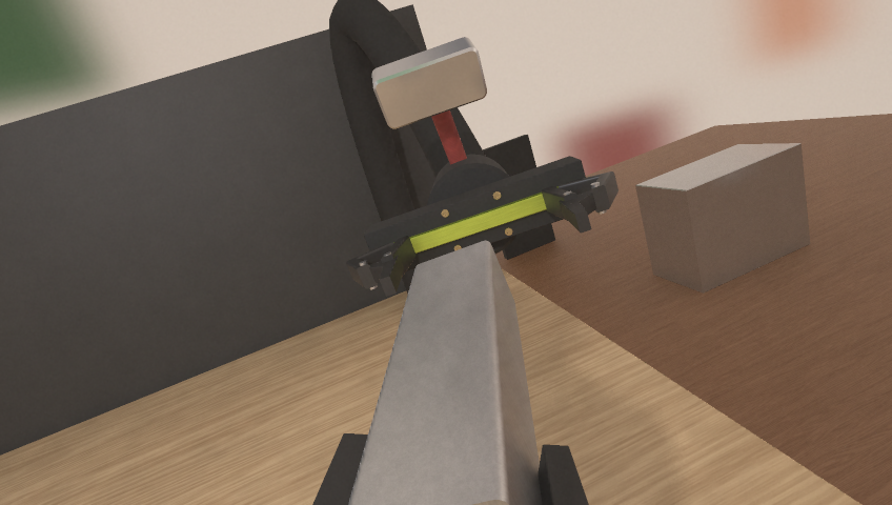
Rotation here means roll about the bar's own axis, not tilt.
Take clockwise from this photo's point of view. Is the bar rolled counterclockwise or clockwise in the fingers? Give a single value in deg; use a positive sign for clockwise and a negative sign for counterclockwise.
-24

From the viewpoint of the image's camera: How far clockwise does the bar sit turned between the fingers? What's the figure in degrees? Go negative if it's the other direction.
-24
